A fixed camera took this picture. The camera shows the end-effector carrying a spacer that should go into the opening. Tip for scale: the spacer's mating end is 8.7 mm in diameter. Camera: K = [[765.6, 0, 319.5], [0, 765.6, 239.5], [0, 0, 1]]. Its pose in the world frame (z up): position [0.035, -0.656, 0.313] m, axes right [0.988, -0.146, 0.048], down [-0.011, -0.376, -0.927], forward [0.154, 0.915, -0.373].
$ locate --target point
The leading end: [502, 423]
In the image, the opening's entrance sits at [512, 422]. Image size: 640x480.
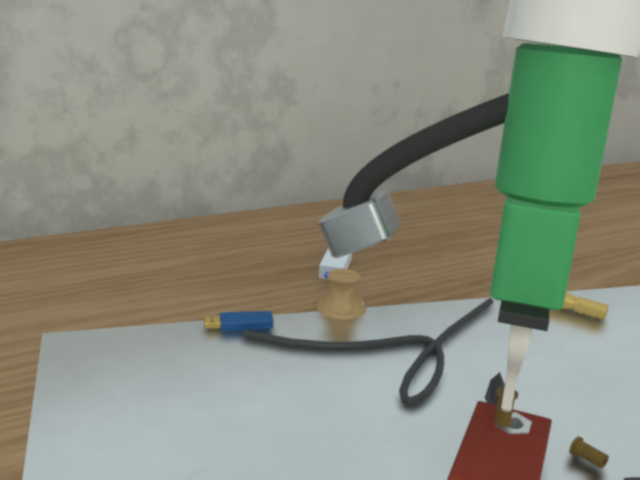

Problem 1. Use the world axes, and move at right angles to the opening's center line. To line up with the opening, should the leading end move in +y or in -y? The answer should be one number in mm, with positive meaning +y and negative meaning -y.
0.9

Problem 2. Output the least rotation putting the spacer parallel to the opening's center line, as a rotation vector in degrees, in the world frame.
[6, -3, 0]

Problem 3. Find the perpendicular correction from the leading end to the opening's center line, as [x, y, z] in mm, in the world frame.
[6.7, 0.9, 0.0]

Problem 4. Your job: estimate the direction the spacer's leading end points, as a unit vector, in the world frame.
[-0.06, -0.10, -0.99]

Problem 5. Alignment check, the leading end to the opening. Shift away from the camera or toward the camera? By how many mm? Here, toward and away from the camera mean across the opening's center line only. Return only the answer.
3.8 mm away

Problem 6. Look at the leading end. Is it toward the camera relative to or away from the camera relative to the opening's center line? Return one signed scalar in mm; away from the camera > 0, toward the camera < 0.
-3.8
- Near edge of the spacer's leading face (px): [501, 426]
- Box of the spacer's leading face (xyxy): [494, 419, 510, 427]
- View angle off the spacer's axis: 63 deg
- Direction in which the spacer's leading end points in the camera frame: [-0.09, 0.96, 0.27]
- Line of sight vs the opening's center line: 57 deg
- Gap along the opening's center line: 0.7 mm
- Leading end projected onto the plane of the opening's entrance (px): [502, 424]
